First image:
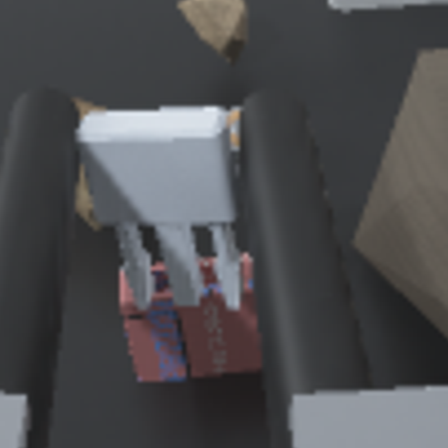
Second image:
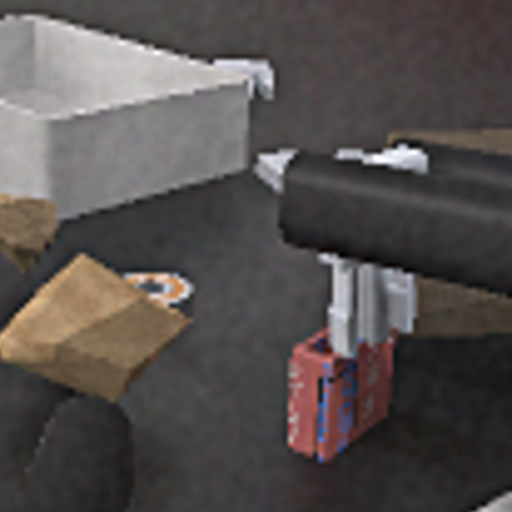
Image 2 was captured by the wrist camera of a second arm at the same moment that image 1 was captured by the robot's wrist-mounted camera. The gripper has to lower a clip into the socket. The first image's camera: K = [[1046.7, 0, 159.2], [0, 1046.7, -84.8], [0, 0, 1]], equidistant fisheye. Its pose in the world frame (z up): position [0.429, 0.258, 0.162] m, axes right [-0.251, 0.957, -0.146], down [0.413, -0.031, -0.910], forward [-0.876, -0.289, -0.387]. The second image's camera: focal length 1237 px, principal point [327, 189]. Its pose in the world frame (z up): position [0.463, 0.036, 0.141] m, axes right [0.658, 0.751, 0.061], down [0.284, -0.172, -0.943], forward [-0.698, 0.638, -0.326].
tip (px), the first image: [190, 298]
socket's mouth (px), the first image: [187, 277]
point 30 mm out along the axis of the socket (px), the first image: [165, 154]
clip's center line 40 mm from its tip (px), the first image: [148, 122]
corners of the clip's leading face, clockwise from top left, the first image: [143, 288], [243, 288], [239, 308], [136, 308]
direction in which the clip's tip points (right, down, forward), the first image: [0.19, 0.92, 0.34]
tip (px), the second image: [373, 340]
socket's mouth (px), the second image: [345, 334]
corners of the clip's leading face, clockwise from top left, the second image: [331, 350], [394, 322], [413, 330], [349, 359]
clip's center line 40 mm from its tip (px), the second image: [375, 163]
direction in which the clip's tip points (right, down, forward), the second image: [0.00, 0.94, 0.33]
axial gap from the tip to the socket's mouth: 1 mm
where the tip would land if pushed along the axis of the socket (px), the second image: [372, 342]
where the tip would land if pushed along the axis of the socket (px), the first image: [190, 301]
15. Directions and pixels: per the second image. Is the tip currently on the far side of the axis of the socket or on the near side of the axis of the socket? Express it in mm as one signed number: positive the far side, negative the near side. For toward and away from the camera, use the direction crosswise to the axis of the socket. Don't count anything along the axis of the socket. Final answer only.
-3
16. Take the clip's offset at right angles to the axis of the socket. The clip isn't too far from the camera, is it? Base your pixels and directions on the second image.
No, it isn't.
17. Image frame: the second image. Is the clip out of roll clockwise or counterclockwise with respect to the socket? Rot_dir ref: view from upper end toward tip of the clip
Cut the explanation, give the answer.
clockwise
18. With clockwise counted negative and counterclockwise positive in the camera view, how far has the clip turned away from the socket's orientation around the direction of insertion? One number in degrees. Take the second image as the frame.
-12.8°
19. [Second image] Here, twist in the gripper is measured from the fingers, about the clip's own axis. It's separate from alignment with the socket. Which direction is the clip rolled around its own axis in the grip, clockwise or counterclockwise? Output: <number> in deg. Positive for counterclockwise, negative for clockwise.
-12.7
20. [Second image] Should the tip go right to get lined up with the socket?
no
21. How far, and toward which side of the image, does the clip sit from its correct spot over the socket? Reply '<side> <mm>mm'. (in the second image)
right 6mm
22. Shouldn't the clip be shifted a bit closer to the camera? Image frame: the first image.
No
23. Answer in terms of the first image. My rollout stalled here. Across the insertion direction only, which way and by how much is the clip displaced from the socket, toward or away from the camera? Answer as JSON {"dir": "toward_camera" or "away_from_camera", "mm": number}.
{"dir": "toward_camera", "mm": 7}
